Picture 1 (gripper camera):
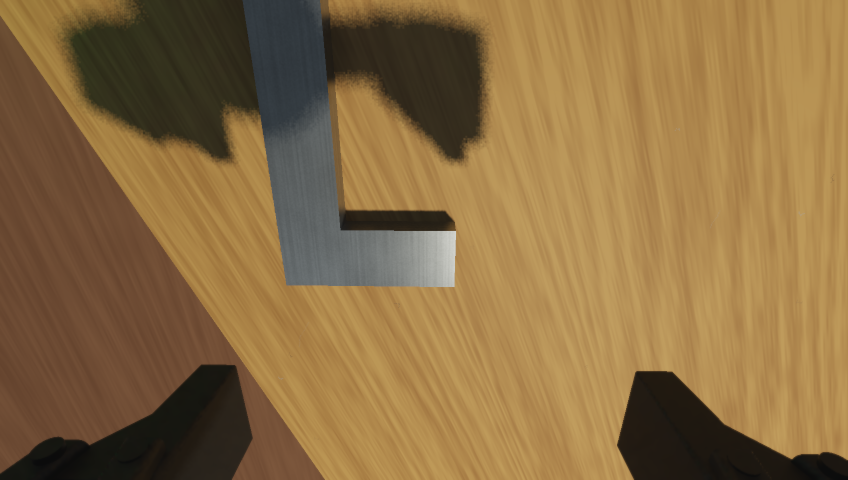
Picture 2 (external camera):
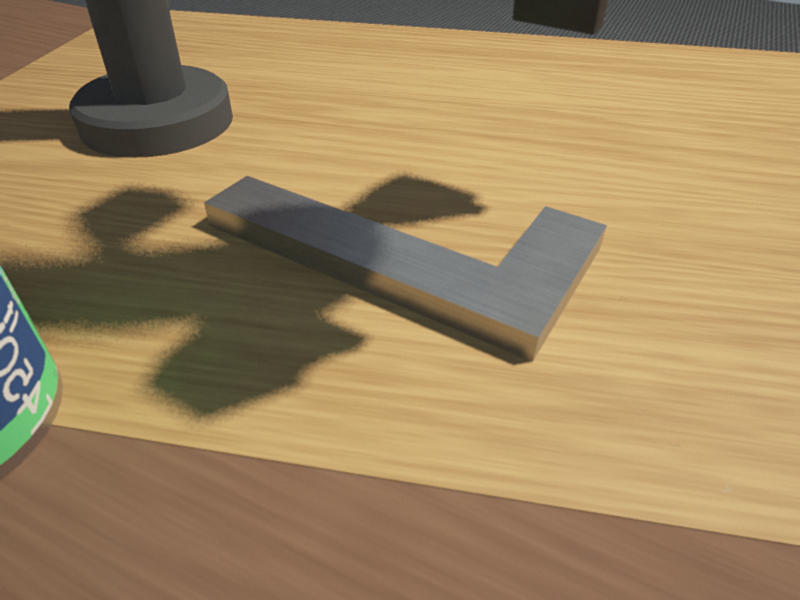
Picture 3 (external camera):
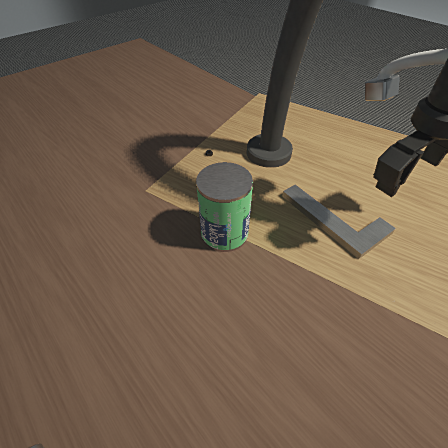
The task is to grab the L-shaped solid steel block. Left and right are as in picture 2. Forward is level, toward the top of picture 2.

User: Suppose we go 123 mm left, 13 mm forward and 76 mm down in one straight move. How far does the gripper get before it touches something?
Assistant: All the way
